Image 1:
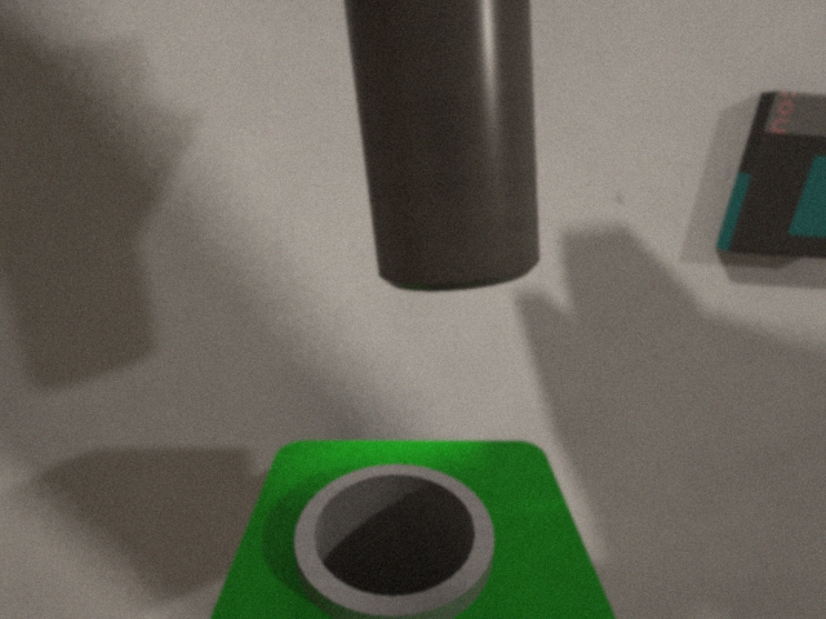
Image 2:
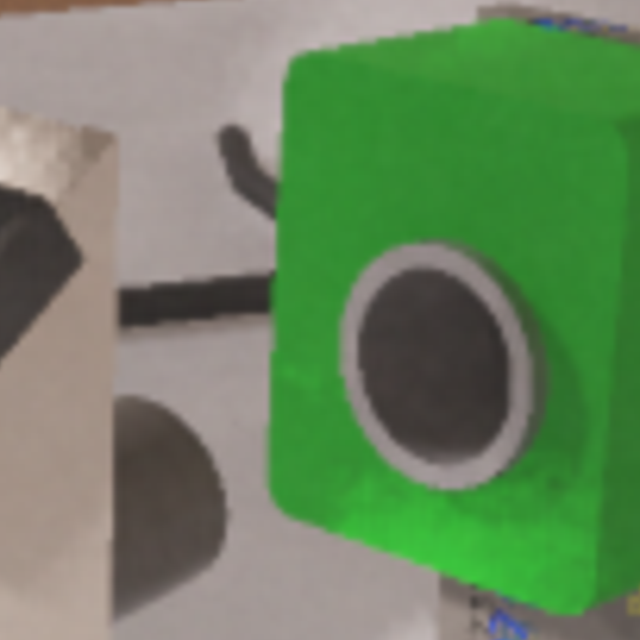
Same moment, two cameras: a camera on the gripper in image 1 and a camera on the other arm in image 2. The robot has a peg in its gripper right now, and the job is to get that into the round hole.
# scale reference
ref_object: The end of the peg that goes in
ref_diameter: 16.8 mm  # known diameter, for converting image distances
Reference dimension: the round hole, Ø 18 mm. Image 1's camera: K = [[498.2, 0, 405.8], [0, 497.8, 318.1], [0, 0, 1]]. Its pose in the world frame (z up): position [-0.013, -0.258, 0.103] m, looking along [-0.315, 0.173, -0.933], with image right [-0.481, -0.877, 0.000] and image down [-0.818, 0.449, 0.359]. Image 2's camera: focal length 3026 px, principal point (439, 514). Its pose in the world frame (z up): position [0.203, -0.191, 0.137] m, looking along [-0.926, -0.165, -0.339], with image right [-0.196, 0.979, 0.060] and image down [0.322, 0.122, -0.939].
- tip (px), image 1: (458, 274)
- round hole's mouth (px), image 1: (394, 526)
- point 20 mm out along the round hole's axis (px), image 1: (392, 366)
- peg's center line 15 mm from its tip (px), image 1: (445, 123)
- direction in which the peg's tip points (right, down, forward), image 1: [0.11, 0.96, 0.28]
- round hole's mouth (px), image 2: (433, 367)
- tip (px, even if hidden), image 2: (156, 486)
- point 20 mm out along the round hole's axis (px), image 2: (279, 412)
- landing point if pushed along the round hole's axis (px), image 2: (371, 421)
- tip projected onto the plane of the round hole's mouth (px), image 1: (450, 485)
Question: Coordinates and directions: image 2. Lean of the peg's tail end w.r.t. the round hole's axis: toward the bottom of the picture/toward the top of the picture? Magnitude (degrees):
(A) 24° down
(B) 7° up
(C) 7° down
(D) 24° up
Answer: C
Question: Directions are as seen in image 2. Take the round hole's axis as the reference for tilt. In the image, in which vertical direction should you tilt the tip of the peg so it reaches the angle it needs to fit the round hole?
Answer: Down
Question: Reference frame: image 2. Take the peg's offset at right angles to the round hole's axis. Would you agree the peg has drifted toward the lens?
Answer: No
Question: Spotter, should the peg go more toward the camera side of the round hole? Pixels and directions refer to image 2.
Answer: Yes
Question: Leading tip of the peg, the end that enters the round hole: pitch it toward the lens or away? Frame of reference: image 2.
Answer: Toward the lens
